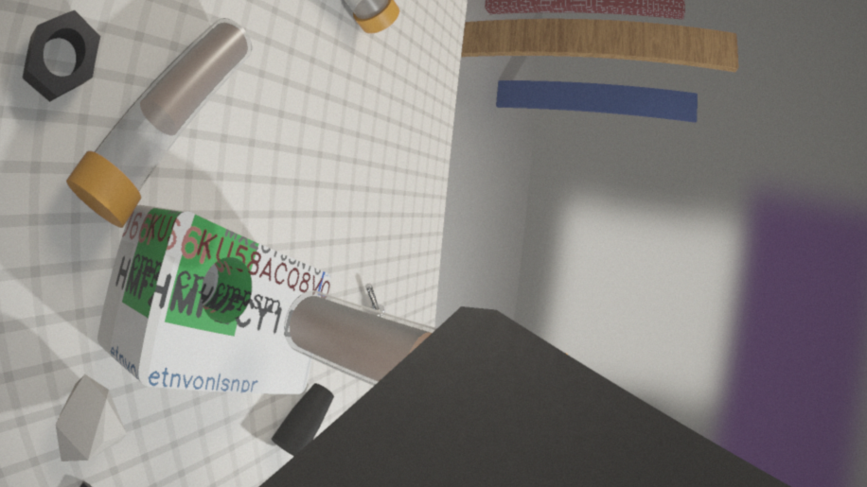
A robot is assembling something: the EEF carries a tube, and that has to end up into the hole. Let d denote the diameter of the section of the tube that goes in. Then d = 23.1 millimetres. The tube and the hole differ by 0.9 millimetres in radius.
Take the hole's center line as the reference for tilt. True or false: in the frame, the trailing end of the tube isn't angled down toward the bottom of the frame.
False

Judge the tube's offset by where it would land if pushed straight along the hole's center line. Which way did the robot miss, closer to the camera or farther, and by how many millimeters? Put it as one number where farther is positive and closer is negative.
+17.1 mm

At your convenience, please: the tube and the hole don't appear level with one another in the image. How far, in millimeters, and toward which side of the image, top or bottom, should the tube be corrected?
Toward the top, 1.8 mm

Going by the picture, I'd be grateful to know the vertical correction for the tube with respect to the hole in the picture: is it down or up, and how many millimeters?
Up, 1.8 mm

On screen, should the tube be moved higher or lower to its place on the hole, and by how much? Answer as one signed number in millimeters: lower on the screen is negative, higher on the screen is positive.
+1.8 mm

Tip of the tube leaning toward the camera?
No

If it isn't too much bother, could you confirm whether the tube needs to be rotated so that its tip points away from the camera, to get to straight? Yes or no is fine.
No
